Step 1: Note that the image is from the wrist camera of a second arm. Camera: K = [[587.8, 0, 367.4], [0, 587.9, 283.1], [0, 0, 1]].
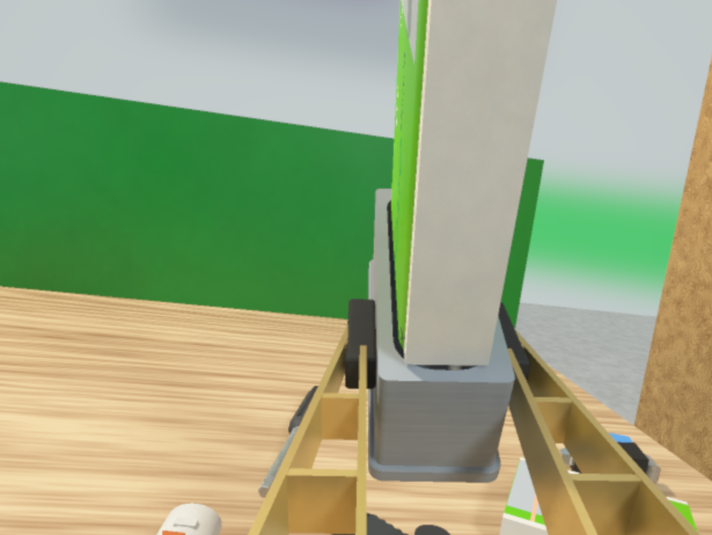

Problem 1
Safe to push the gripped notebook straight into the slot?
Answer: Yes. It's lined up and straight, so push it straight in.
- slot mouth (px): (430, 263)
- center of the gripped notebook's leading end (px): (431, 261)
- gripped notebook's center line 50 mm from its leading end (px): (449, 75)
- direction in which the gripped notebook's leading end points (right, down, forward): [-0.02, 0.81, 0.59]
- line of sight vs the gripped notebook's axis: 56°
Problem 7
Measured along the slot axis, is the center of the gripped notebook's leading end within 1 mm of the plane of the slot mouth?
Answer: yes
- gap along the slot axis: 0.9 mm
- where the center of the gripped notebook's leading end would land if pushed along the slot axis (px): (431, 264)
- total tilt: 1°
